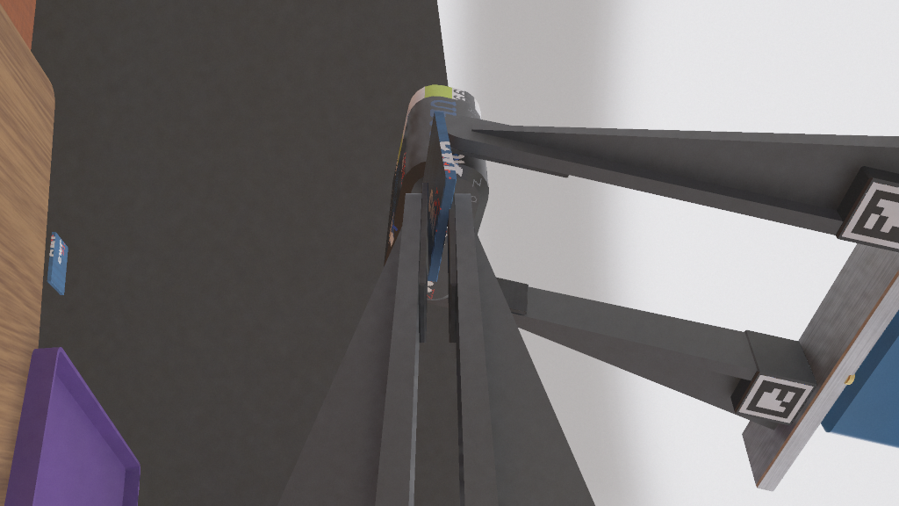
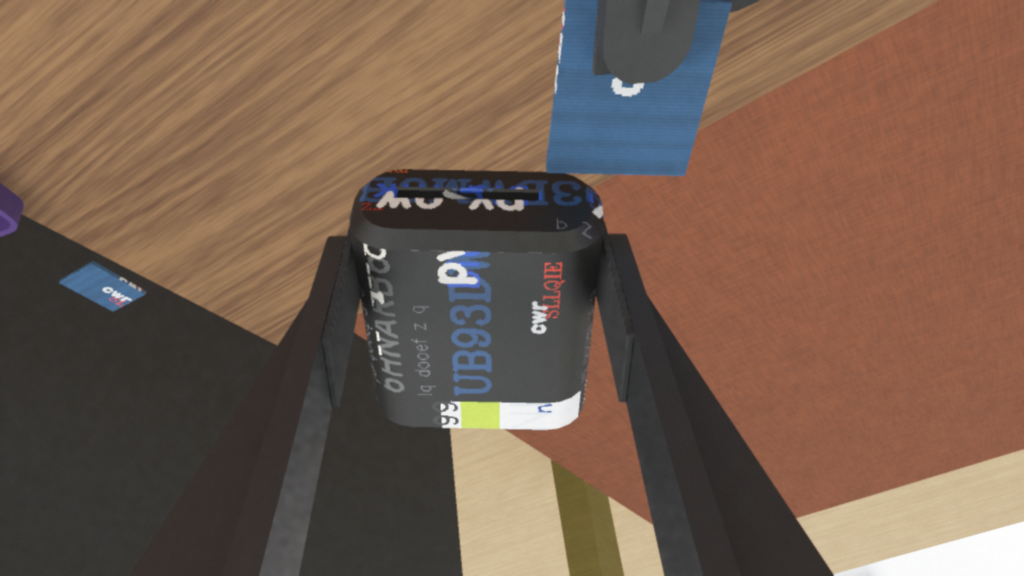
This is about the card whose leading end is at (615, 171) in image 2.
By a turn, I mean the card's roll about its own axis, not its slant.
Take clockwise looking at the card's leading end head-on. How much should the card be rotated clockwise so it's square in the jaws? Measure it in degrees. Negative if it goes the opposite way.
8.7
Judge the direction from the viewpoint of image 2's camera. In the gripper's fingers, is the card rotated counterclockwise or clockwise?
Clockwise
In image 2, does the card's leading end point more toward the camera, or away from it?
Away
